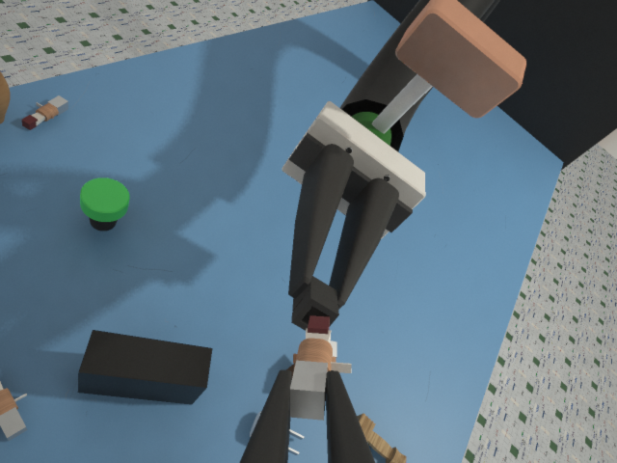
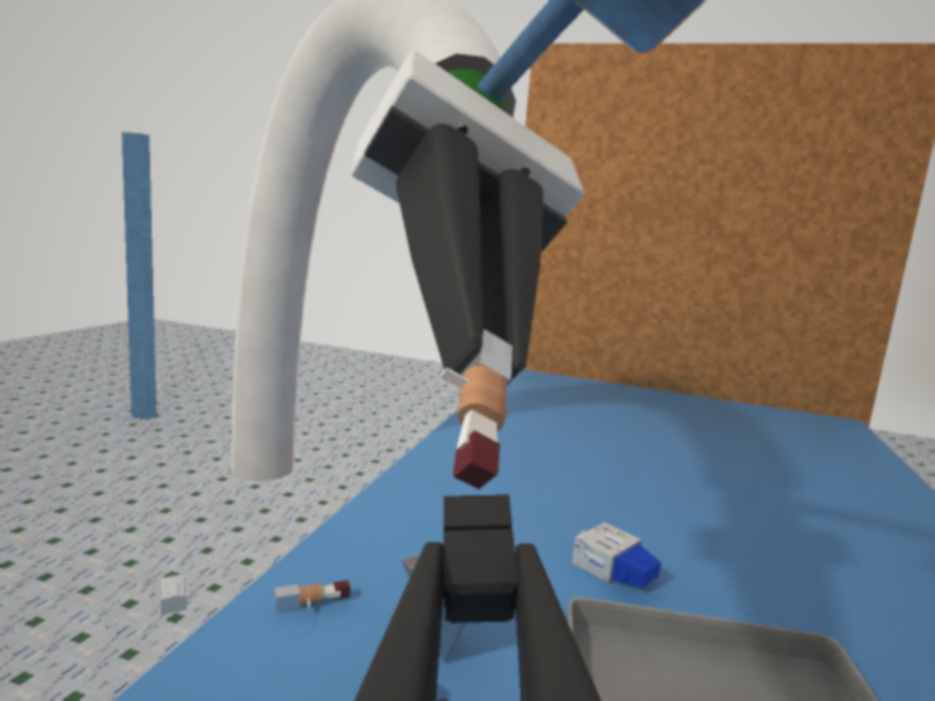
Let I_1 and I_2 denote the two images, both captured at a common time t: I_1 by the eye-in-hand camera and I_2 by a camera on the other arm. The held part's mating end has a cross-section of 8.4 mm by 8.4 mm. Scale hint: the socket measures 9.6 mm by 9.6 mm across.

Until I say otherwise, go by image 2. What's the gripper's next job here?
Tilt the held part's tail end 7° left, pivoting on its tip. Turn it 34° clockwise, as seen from its tail end. Shift the held part 3.6 mm farther from the camera. Then push it straight in.

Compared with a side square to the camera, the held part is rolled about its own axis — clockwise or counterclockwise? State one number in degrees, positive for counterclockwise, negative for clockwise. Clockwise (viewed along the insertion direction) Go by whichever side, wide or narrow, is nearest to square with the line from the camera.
31
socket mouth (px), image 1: (315, 318)
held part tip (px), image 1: (319, 324)
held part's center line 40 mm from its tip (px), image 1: (310, 384)
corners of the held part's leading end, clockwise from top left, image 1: (310, 315), (329, 317), (328, 333), (310, 332)
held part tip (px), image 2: (475, 476)
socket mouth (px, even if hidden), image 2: (475, 514)
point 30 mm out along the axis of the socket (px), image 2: (471, 424)
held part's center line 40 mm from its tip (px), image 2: (485, 369)
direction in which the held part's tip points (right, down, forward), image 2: [-0.09, 0.65, -0.75]
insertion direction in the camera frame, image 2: [0.03, 0.65, -0.76]
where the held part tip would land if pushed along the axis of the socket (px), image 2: (476, 505)
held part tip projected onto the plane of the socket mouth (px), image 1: (319, 313)

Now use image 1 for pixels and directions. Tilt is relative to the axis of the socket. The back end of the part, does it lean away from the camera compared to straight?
No

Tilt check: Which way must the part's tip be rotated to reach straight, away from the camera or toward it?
The tip must be rotated 5° toward the camera.
